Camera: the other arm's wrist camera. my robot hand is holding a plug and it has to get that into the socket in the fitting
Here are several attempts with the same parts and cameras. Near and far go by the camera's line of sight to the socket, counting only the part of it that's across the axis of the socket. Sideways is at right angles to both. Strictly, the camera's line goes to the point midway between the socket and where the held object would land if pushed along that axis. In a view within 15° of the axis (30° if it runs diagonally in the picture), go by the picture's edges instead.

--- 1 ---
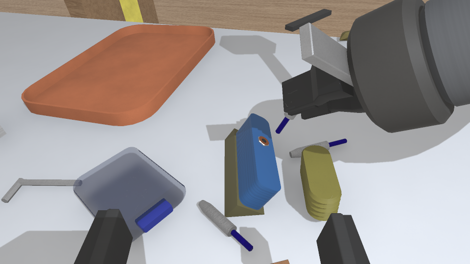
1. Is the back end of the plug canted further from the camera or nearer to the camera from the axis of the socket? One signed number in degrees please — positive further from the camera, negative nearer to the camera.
-7
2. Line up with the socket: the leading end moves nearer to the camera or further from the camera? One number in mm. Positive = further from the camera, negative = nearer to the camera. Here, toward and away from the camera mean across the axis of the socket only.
-4.5
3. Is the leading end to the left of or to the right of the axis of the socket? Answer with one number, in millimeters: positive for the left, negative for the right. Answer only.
-3.6

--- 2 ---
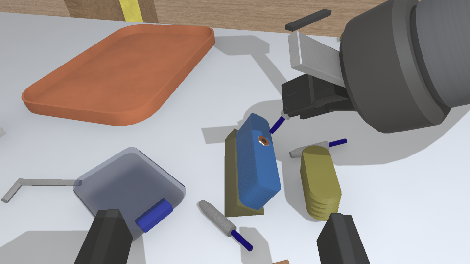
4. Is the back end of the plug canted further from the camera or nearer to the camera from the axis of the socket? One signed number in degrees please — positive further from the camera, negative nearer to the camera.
0
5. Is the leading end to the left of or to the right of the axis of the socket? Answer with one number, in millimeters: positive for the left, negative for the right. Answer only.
0.1

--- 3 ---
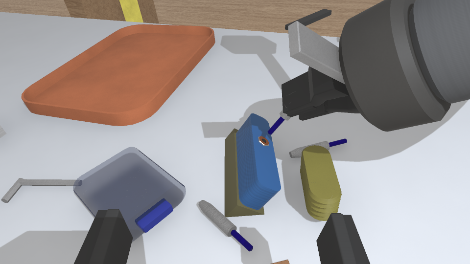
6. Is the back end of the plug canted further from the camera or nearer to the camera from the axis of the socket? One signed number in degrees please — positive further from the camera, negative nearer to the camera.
3
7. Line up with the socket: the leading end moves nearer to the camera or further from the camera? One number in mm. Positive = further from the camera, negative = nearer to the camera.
1.4
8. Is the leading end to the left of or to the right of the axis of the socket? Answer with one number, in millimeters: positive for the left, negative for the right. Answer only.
0.7

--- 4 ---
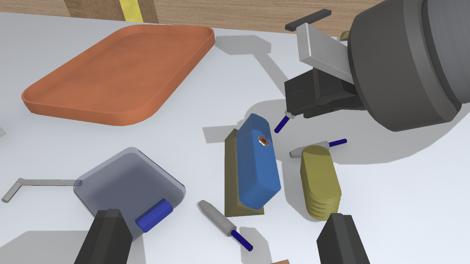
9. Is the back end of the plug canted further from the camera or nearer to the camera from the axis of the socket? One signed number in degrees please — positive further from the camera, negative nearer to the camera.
-3
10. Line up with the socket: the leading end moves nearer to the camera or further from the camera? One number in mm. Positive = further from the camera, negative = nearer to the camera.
1.2
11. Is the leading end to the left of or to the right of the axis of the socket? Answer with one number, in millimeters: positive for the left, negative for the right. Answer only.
-2.4

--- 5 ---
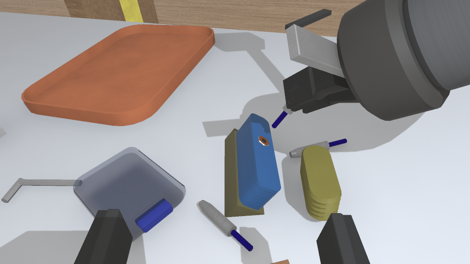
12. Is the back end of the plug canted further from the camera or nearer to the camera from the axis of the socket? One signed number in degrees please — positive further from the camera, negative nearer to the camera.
0
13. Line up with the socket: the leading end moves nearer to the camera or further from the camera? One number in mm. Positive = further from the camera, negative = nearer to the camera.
-6.8

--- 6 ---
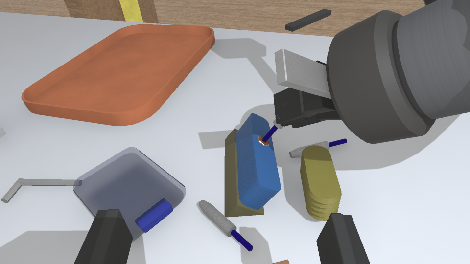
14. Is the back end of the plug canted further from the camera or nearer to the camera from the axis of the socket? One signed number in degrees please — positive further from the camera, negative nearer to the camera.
0
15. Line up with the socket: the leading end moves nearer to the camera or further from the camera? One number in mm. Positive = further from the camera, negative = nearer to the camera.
0.0
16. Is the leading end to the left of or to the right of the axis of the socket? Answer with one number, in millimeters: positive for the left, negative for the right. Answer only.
0.0

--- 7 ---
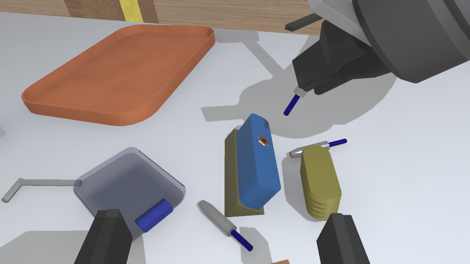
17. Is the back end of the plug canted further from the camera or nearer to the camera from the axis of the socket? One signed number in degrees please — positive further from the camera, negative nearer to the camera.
6
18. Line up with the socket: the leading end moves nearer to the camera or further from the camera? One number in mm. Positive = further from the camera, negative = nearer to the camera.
-1.0
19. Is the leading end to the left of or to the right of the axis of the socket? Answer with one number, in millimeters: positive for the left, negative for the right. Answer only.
0.5

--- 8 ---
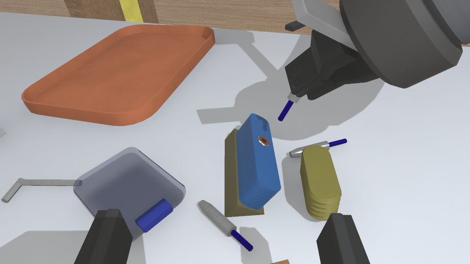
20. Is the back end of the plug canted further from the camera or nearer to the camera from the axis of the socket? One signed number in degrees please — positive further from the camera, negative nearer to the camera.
6
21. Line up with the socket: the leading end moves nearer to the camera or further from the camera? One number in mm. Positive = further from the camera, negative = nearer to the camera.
-0.5
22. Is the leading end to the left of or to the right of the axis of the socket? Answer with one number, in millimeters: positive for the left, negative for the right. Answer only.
1.0
